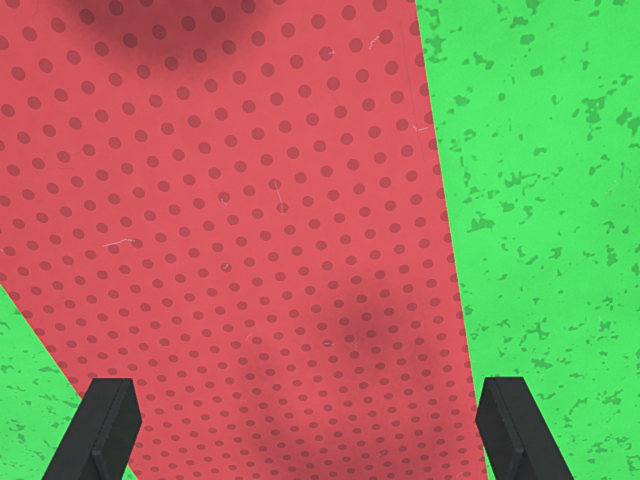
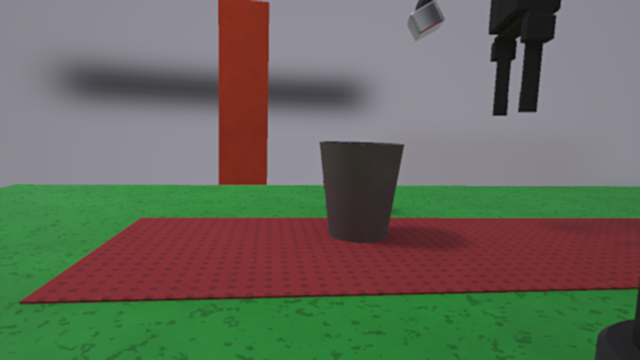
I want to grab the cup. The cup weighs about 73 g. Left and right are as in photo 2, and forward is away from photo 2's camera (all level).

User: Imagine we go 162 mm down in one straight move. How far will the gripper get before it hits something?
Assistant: About 129 mm
